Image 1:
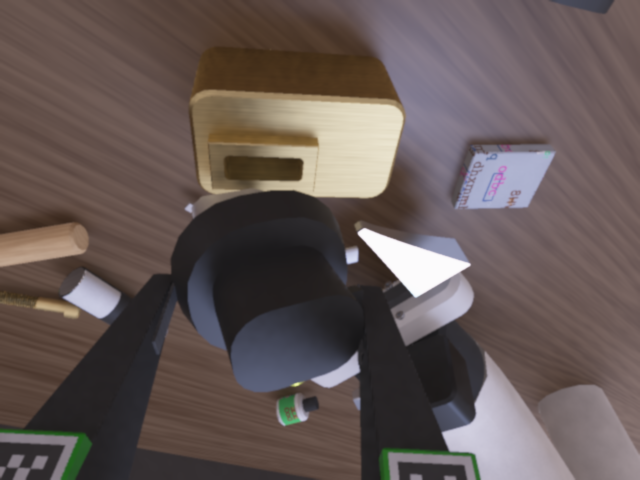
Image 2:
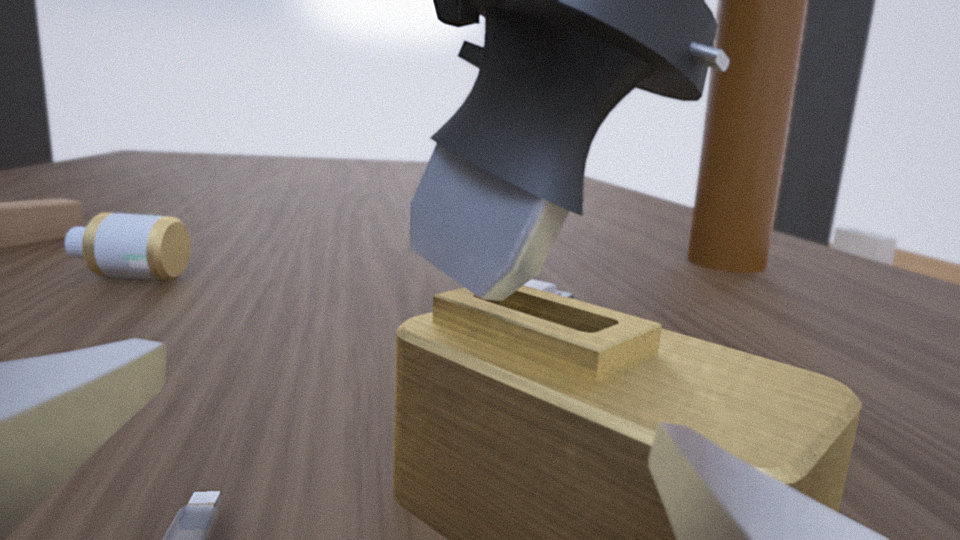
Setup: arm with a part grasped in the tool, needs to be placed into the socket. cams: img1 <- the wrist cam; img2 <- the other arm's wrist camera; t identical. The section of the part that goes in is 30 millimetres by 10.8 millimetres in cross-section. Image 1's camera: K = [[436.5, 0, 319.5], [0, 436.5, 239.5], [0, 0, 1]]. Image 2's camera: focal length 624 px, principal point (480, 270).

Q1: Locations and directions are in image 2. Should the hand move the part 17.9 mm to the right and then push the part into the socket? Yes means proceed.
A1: No. Swing the part's rear end 22 degrees to the left, pivoting on its tip. Twist it 3 degrees clockwise, as seen from its rear end. Then make that move, and slide it straight in.
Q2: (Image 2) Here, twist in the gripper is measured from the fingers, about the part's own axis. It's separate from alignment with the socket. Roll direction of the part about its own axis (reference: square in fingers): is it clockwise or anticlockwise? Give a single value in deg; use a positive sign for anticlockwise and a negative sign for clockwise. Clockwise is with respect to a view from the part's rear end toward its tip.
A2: 4
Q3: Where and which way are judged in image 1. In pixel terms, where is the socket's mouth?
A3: (264, 169)
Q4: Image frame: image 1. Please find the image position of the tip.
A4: (228, 201)
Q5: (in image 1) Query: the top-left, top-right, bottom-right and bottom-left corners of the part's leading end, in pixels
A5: (199, 196), (255, 187), (256, 205), (202, 215)
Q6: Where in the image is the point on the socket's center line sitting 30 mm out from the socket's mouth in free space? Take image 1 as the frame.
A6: (264, 221)
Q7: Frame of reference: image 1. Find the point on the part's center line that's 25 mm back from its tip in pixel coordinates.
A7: (243, 231)
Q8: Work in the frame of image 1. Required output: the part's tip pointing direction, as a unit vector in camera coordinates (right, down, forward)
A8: [-0.37, -0.48, 0.79]
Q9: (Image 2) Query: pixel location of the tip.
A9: (455, 273)
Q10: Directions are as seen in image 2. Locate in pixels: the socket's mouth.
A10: (542, 308)
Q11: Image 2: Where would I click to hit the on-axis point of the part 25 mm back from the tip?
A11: (508, 158)
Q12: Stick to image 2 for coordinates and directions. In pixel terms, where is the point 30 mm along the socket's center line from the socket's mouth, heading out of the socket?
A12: (554, 157)
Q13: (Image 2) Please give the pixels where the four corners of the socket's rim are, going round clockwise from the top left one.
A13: (468, 295), (504, 286), (623, 321), (590, 334)
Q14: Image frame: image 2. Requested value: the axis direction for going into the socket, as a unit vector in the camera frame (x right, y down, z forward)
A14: [-0.05, 0.97, 0.24]
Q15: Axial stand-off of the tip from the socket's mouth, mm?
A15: 6.1 mm
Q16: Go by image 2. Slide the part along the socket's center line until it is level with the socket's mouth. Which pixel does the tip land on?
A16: (454, 302)
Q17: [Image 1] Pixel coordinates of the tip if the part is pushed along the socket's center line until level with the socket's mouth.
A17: (229, 191)
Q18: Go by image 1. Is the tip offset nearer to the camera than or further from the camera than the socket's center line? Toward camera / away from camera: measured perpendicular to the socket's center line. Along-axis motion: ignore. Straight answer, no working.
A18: further
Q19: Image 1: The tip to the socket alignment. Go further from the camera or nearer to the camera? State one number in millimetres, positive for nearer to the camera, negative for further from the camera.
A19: 12.2
